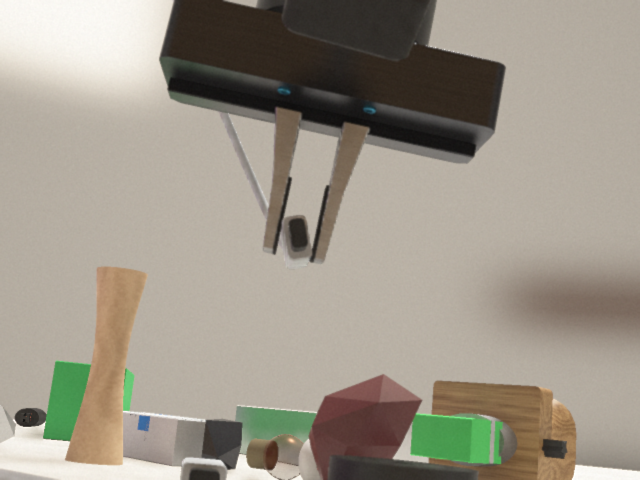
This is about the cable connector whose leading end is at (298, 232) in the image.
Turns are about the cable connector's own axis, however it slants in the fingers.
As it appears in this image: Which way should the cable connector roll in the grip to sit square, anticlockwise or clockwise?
Clockwise
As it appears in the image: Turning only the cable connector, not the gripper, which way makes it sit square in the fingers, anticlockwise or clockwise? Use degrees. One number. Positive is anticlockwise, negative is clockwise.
-21
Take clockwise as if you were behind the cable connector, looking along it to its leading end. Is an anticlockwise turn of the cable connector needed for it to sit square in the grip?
Yes
